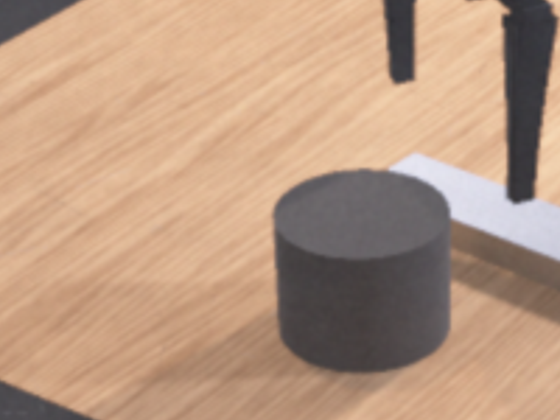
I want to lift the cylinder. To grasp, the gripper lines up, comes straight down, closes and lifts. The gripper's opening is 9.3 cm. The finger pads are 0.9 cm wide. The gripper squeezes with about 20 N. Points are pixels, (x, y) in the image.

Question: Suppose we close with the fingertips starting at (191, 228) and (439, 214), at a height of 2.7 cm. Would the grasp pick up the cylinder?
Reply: No
